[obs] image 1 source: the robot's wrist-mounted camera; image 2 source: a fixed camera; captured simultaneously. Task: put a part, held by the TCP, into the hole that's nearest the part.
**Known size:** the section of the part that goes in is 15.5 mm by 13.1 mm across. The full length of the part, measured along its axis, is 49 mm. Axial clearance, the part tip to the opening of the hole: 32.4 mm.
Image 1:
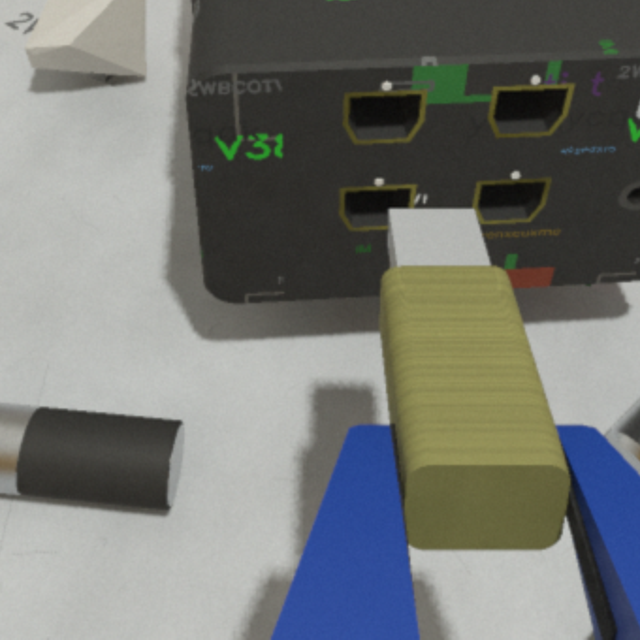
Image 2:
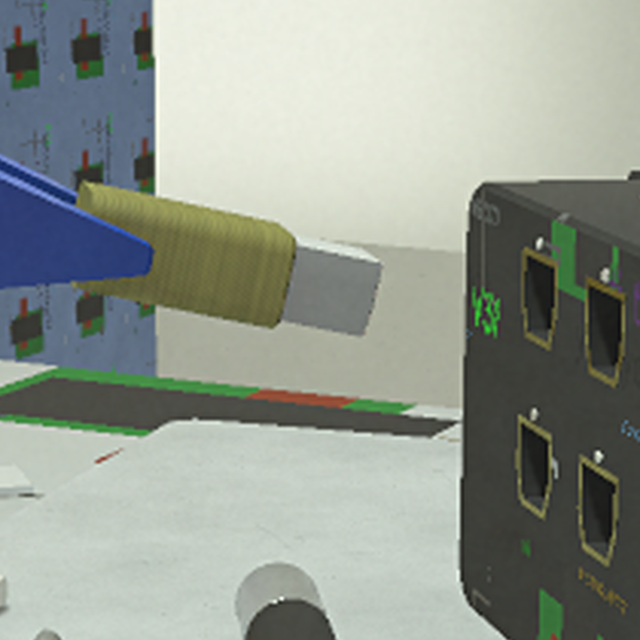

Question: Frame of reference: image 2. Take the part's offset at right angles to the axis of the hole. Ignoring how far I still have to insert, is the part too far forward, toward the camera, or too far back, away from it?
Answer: It's too far forward.
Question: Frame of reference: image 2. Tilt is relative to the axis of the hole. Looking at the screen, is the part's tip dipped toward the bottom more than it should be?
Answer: Yes
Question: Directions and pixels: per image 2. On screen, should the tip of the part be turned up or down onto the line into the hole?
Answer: up
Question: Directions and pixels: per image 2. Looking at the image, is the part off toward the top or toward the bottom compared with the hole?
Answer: It's off toward the top of the image.
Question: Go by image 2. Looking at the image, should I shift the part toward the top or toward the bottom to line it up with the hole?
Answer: Shift it toward the bottom of the image.
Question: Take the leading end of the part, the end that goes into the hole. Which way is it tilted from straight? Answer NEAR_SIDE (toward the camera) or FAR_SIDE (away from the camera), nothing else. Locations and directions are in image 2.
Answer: NEAR_SIDE
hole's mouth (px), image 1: (384, 117)
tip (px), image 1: (429, 237)
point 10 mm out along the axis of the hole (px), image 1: (390, 152)
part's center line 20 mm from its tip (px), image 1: (447, 324)
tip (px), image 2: (365, 294)
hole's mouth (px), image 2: (539, 299)
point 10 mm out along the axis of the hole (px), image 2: (484, 300)
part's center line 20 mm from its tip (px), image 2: (250, 270)
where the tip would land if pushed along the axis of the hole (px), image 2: (546, 290)
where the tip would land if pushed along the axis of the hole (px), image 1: (400, 109)
